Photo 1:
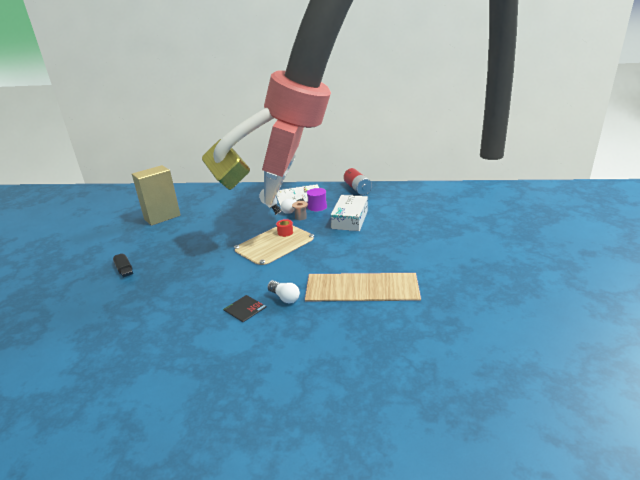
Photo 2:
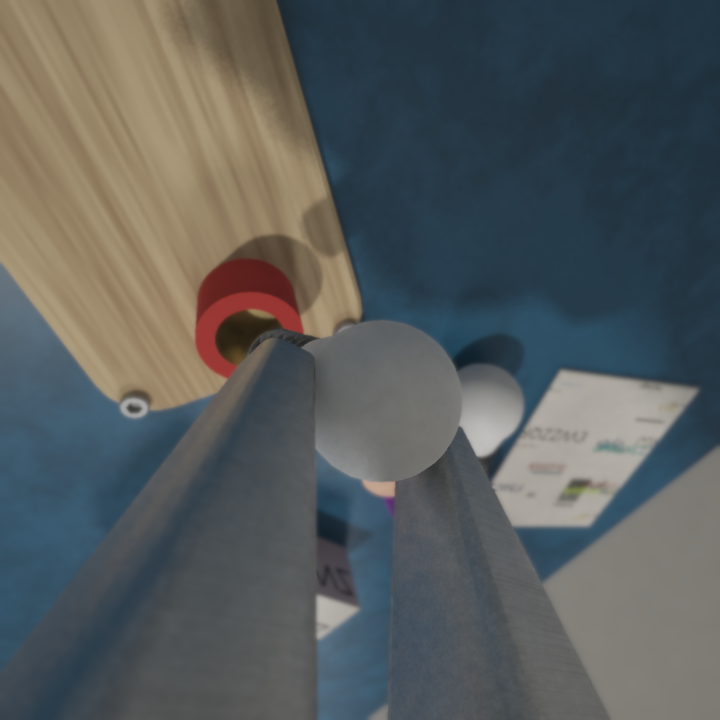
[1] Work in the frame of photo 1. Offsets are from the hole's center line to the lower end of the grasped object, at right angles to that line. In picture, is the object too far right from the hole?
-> No
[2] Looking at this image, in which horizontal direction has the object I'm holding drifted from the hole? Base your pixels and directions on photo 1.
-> To the left.
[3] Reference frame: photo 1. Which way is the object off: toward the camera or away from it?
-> Away from the camera, 2 mm.
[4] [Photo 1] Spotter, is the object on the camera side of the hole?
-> No
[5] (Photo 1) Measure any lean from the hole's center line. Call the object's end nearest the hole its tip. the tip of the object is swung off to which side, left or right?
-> right
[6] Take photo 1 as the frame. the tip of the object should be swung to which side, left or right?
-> left
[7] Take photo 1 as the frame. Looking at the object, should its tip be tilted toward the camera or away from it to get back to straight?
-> away
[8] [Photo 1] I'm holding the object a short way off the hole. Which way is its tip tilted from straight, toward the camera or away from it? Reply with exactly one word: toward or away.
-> toward
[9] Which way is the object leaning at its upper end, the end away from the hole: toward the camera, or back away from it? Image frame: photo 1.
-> Back away from it
